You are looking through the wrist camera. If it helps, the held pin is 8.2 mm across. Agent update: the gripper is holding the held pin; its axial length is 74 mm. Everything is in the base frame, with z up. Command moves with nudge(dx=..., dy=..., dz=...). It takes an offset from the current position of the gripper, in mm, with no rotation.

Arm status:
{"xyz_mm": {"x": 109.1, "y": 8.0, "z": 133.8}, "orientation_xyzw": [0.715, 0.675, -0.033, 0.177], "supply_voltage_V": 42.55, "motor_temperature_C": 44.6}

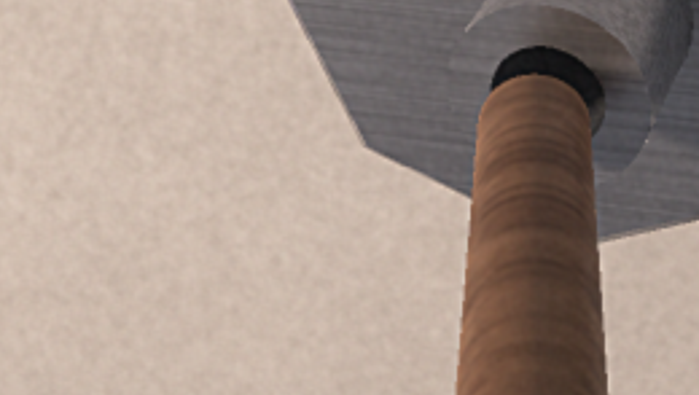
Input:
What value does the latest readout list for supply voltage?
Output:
42.55 V
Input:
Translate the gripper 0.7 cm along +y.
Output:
nudge(dx=0.0, dy=7.0, dz=0.0)
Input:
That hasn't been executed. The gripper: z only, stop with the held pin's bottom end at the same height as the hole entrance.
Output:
nudge(dx=0.0, dy=0.0, dz=-3.6)
